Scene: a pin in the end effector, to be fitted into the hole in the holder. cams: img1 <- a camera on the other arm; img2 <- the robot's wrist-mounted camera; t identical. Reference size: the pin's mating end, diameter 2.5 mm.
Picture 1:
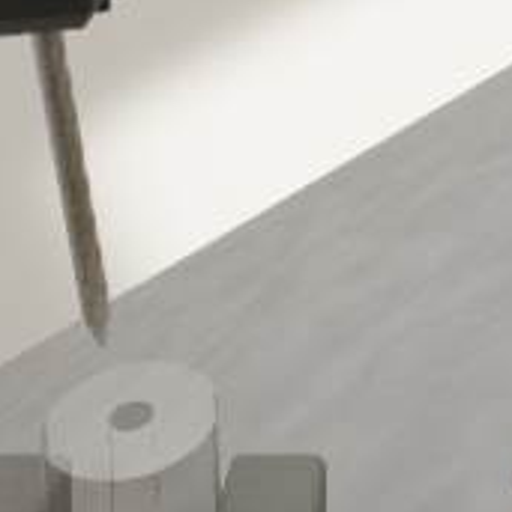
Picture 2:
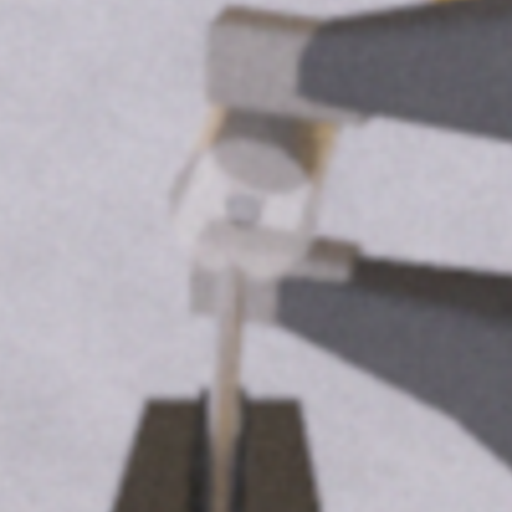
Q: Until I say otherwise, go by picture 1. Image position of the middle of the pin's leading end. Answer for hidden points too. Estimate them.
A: (103,347)

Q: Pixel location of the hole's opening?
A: (131,415)

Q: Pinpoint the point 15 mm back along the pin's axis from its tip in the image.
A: (76,201)

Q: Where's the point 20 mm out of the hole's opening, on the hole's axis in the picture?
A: (124,208)

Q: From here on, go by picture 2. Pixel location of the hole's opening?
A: (243,210)

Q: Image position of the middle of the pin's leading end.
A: (232,257)

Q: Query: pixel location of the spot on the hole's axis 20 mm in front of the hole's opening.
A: (214,291)

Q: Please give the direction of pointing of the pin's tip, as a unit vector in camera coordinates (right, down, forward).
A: [0.01, -0.51, 0.86]

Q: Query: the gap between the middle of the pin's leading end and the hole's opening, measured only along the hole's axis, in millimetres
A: 7

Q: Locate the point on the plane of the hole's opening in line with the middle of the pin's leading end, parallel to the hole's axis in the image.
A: (241,231)

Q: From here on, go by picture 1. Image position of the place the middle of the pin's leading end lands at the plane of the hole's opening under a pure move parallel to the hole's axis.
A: (105,416)

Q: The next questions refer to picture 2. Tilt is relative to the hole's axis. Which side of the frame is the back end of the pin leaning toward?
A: Right

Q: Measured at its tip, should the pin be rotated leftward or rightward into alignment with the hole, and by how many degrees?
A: Rightward, 7.8°

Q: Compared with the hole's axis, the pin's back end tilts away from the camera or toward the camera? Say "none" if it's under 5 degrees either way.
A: none

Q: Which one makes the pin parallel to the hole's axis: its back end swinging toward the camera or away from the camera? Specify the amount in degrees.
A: 2.9 degrees toward

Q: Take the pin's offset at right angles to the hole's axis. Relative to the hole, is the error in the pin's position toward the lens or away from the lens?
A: Away from the lens
